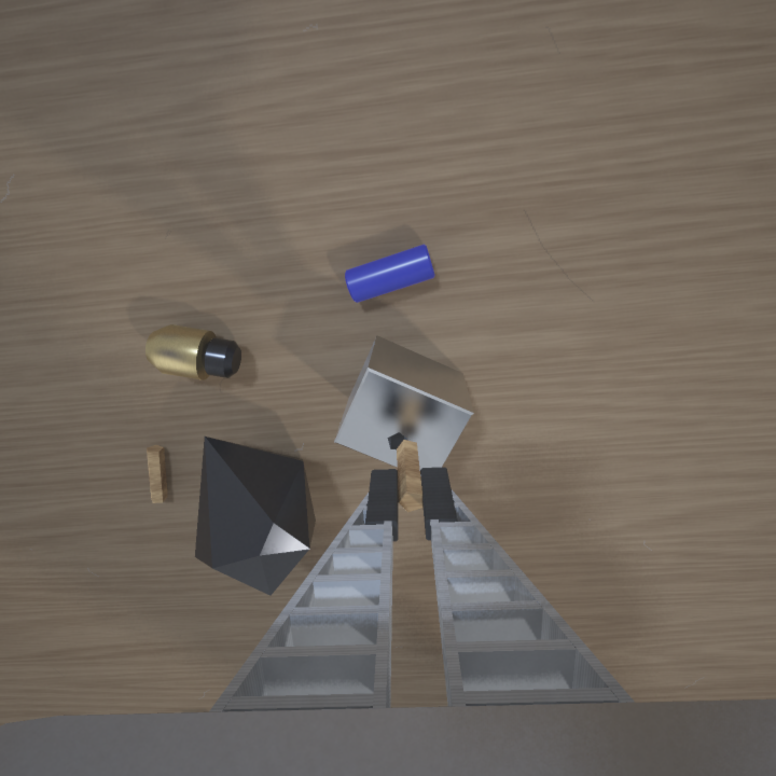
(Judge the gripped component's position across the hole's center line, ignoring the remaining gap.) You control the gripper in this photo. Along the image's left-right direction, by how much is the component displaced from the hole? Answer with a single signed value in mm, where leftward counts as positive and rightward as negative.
-4.2 mm
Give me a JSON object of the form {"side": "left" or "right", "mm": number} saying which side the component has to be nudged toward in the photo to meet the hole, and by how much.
{"side": "left", "mm": 4.2}
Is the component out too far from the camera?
No
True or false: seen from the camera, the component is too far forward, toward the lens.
True
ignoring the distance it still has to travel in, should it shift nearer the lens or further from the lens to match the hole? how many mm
further from the lens, 1.5 mm
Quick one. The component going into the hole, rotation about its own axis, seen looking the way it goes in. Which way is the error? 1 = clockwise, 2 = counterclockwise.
2
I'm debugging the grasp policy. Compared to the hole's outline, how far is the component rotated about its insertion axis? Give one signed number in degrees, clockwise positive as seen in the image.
-27°
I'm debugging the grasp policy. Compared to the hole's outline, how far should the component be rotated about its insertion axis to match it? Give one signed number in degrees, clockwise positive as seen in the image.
27°
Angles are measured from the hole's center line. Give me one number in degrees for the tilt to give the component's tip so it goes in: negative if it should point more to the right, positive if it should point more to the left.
-3°
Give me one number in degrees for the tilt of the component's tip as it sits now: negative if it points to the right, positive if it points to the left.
+3°
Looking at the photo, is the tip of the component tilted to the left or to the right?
To the left.
